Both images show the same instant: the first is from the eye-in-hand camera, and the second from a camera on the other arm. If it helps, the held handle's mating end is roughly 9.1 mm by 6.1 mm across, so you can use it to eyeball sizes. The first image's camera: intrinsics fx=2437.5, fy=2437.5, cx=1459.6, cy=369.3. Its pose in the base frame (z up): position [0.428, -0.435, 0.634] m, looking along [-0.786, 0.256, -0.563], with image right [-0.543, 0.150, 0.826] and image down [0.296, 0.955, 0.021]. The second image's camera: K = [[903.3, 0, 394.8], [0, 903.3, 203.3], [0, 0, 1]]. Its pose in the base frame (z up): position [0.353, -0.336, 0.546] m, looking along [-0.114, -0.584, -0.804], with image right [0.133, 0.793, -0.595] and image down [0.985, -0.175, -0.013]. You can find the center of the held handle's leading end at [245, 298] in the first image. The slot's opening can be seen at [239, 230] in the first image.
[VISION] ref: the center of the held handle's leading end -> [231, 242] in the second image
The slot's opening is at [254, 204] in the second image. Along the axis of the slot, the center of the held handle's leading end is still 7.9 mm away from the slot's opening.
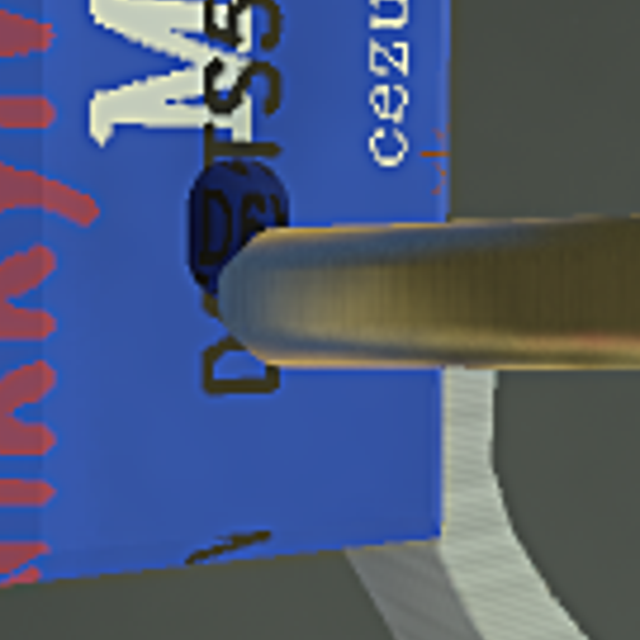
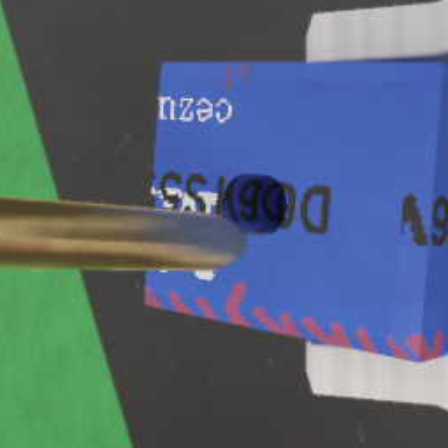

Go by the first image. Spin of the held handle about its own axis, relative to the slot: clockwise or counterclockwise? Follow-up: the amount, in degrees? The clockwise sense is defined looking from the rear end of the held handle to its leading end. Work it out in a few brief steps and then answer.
Across its leading end, its midline runs from [244, 257] to [246, 339]
Matched to the slot, that would run from [243, 257] to [246, 339]
So it's rolled about 0°
Answer: 0°
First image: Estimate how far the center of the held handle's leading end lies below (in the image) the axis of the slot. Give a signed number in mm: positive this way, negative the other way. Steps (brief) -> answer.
Leading end at [245, 298], slot at [239, 230]
Gap along the axis ≈ 7.9 mm
Pushed straight in, it lands at [180, 290]
Its miss has a component of 65.4 px down in the image
Scale that way ≈ 14.56 px/mm
Offset = 65.4 / 14.56 = 4.5 mm
Answer: 4.5
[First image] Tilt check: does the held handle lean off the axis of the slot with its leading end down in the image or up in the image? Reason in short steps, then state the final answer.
Leading end at [245, 298]
30 mm back along its center line: [544, 293]
If it were straight, that would be at [524, 333]
The difference has a component of 41.8 px up in the image
At about 16.76 px/mm, that's 41.8 / 16.76 = 2.5 mm
Its rear end leans asin(2.5 / 30) = 5° that way, so its leading end points down in the image
Answer: down
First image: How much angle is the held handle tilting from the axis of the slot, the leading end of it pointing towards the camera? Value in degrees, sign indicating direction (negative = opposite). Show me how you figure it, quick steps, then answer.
If it were straight, the held handle would be seen about 30° from end-on
It's seen about 32° from end-on
Its rear end leans 32 - 30 = 2° farther from the camera, so its leading end points closer to the camera
Answer: 2
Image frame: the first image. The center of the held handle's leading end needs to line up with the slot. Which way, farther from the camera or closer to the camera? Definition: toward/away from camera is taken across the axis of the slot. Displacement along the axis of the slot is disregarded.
farther
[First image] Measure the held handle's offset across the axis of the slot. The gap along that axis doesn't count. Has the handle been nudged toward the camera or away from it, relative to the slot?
Toward it
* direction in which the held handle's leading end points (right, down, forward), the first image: [-0.86, -0.01, 0.52]
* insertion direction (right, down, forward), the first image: [-0.83, -0.09, 0.55]
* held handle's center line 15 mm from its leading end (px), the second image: [117, 237]
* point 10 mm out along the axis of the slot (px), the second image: [194, 202]
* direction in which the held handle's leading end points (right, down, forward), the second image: [0.60, 0.07, 0.80]
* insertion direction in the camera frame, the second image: [0.54, 0.02, 0.84]
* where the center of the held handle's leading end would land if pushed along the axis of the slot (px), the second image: [277, 240]
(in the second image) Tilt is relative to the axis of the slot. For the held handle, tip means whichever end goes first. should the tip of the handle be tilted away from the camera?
yes
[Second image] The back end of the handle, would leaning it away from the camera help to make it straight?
No
